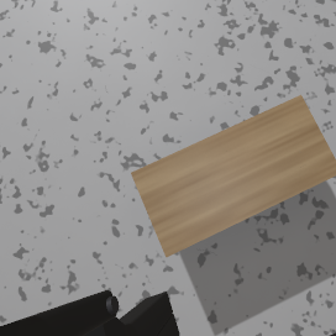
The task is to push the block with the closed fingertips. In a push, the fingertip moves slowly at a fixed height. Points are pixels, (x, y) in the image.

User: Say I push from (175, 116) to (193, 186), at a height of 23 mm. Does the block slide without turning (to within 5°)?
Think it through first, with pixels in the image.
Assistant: In the image, it goes mostly down.
The center of mass is at (233, 175).
The push's line passes left of the center of mass.
Pushing down, left of the center of mass, turns it counterclockwise.
Answer: No.
